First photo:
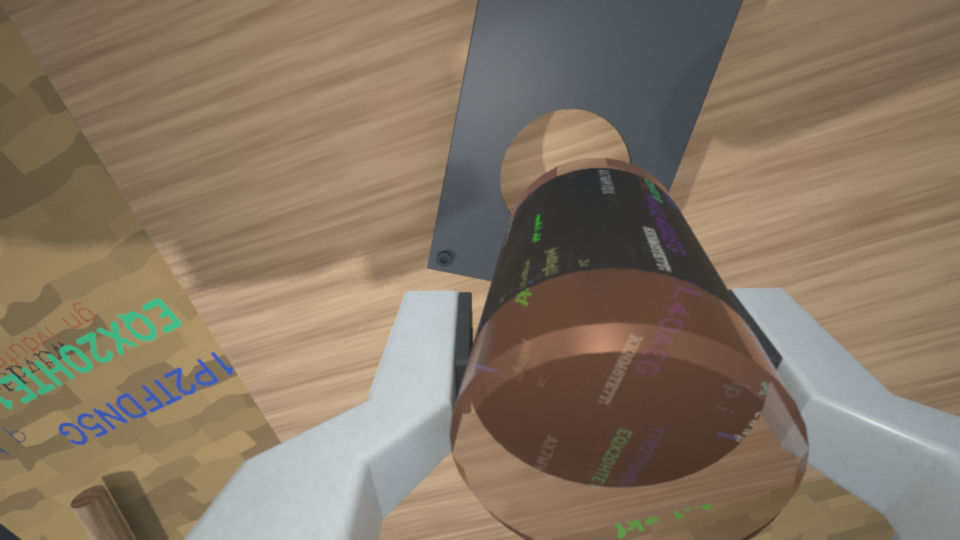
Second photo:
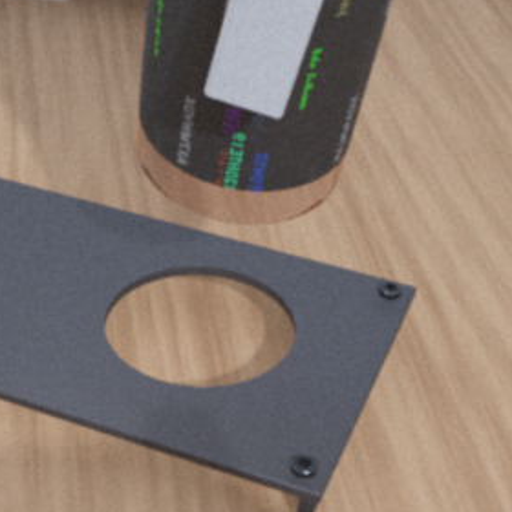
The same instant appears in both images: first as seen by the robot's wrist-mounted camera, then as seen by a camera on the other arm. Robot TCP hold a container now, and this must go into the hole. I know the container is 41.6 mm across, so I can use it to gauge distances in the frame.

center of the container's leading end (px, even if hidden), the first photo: (590, 237)
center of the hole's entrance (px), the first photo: (566, 179)
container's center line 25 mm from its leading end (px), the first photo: (596, 289)
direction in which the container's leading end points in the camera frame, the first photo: [0.16, -0.47, 0.87]
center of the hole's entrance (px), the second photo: (199, 322)
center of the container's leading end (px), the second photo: (237, 158)
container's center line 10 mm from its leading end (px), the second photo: (245, 117)
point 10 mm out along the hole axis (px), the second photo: (201, 287)
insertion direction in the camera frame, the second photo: [-0.02, 0.69, 0.73]
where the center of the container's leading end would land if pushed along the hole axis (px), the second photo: (224, 328)
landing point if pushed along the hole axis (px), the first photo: (562, 196)
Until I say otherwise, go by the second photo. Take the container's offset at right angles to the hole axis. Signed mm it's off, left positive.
-5.8 mm
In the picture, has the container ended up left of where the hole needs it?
No
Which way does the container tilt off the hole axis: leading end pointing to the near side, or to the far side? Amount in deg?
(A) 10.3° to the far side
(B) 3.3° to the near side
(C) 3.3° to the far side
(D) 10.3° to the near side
A
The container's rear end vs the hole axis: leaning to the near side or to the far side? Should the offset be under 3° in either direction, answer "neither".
near side
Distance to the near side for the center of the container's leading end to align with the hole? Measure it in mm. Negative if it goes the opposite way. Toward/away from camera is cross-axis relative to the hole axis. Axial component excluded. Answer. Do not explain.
-1.7
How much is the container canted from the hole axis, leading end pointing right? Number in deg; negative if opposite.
-4.9
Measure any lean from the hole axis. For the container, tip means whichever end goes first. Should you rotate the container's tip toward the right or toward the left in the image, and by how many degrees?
Toward the right, 4.9°
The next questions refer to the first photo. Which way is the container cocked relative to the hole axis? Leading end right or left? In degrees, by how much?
9.6° right
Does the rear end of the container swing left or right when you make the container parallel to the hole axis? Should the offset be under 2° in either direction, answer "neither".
right
